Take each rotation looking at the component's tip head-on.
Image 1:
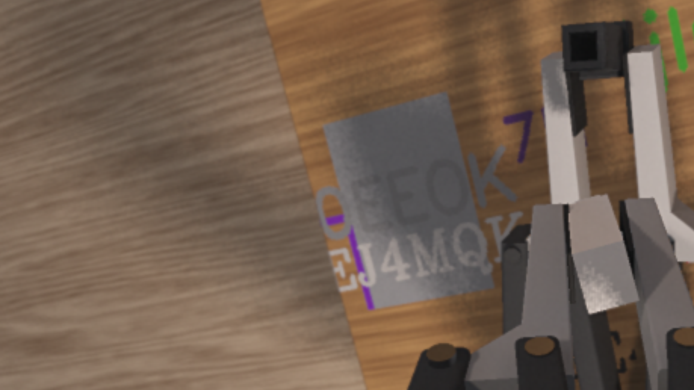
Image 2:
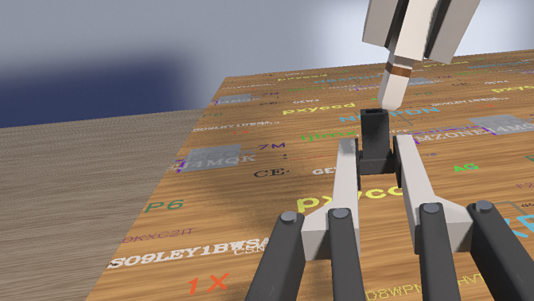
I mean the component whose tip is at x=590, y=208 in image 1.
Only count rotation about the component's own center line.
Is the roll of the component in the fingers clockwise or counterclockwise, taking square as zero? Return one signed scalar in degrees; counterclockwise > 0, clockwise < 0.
-12
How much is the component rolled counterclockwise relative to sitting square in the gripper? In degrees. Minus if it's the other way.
-12
